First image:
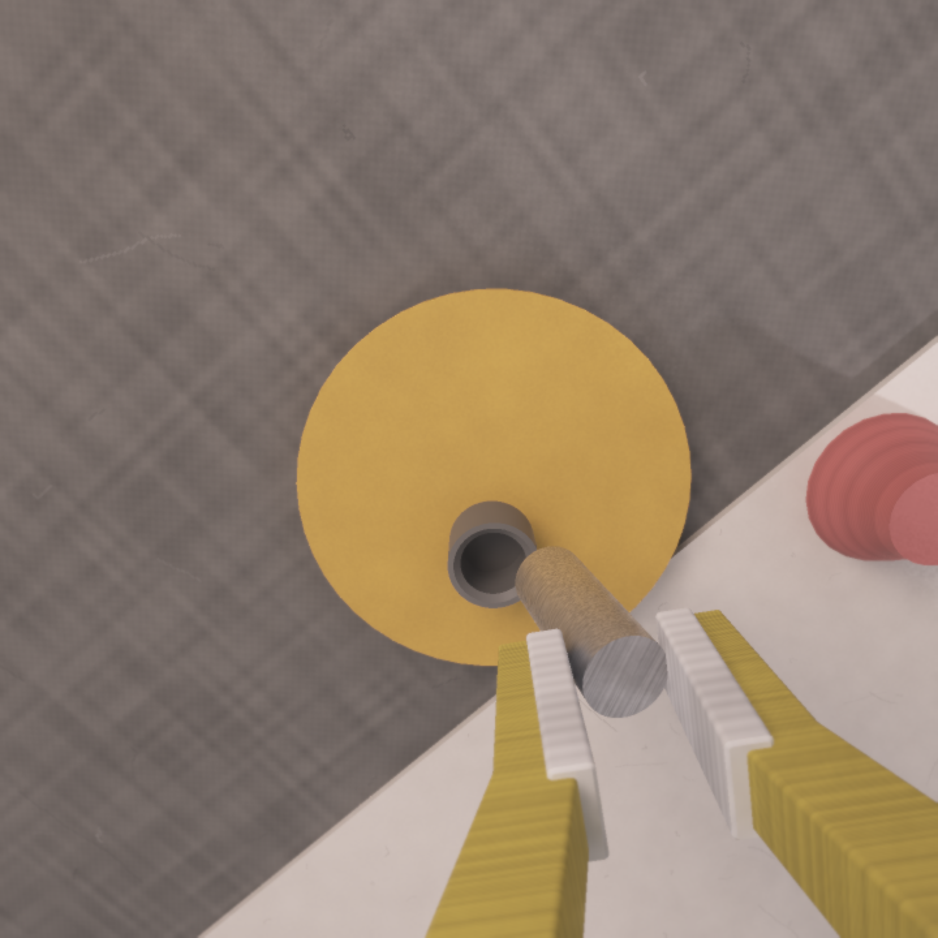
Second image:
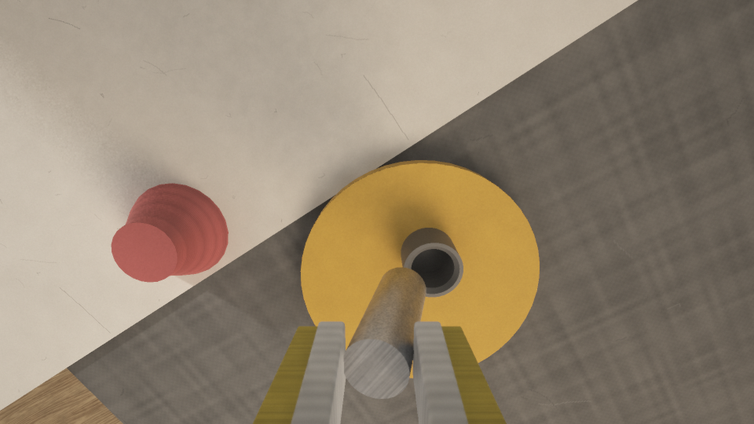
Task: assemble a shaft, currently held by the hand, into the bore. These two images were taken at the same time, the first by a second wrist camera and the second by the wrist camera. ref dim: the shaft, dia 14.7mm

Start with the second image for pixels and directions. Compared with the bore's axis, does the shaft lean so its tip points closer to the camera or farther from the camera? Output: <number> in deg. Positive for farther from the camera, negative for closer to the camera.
+5
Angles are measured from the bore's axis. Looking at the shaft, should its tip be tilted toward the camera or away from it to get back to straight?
toward
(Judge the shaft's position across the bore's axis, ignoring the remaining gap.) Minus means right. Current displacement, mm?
11.1 mm
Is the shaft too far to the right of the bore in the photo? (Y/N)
N
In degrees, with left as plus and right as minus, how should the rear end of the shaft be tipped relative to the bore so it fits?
-12°
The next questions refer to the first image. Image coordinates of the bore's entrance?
[493, 566]
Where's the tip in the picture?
[549, 579]
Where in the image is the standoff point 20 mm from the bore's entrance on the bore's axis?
[497, 607]
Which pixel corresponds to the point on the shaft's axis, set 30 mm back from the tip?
[607, 653]
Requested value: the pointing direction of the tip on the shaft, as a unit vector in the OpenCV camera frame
[-0.22, -0.27, 0.94]
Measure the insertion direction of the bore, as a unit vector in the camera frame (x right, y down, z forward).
[0.00, -0.28, 0.96]
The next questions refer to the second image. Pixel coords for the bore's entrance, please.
[433, 270]
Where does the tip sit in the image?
[402, 289]
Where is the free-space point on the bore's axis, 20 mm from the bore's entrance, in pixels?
[443, 302]
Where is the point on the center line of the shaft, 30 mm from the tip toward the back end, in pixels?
[382, 348]
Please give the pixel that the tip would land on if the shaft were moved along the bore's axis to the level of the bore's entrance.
[400, 271]
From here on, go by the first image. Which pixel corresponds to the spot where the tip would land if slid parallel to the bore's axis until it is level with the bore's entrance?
[543, 556]
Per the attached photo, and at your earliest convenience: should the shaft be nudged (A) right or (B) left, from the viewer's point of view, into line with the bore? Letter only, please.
B
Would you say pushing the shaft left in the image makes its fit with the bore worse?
No
